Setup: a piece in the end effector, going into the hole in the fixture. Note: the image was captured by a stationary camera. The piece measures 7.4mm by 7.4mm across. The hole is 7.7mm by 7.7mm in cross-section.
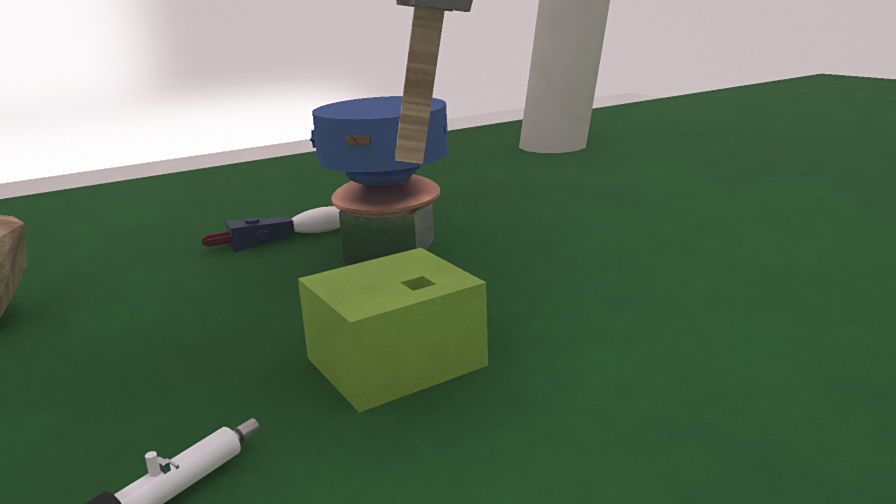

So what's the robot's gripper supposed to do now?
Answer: Swing the piece's upper end 11° left, pivoting on its bottom. Roll it 28° counterclockwise, as seen from its upper end. Move the piece 3 mm closer to the camera. Then slide it straight in.
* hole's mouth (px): (418, 283)
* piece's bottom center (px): (408, 159)
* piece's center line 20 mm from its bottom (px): (418, 85)
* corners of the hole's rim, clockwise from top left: (399, 282), (422, 276), (436, 284), (413, 290)
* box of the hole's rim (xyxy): [399, 276, 436, 290]
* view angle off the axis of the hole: 67°
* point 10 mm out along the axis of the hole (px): (416, 250)
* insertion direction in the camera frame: [0.04, 0.94, 0.35]
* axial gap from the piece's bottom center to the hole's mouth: 35 mm
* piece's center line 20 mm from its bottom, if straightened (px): (403, 84)
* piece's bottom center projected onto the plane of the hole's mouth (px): (416, 279)
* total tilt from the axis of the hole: 11°
